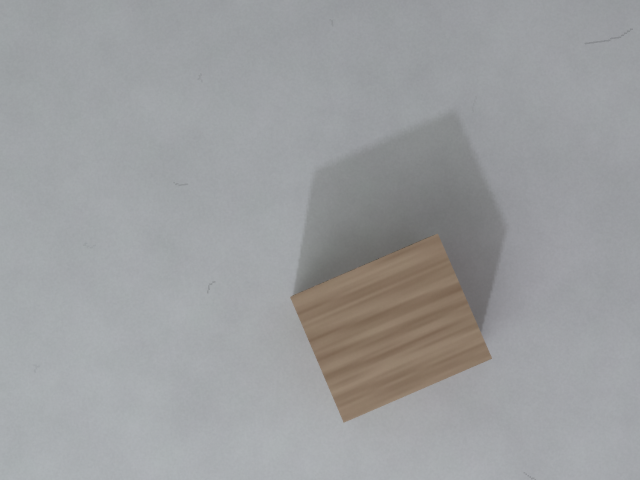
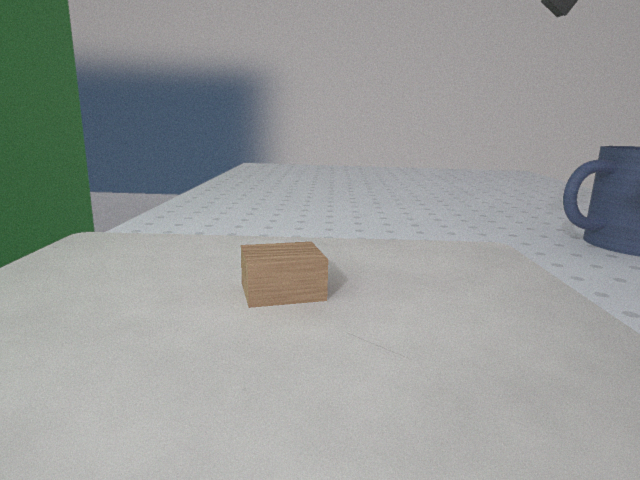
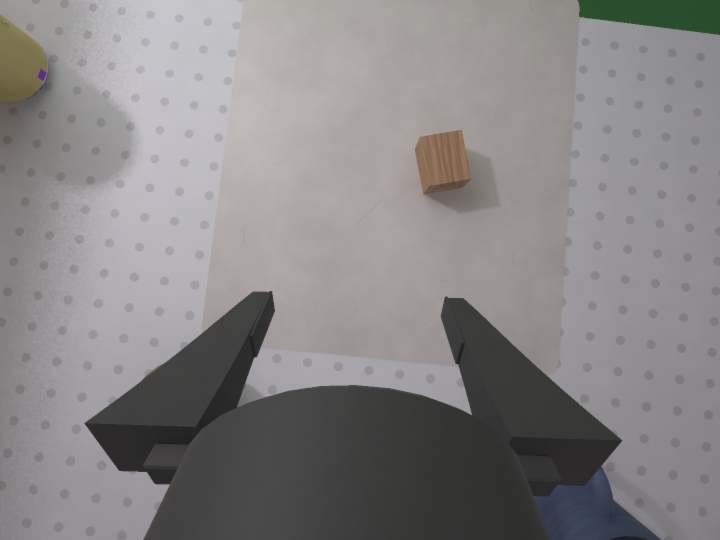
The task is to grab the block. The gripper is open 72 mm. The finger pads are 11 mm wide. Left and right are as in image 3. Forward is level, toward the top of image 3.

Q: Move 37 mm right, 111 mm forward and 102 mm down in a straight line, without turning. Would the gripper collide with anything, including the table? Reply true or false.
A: false
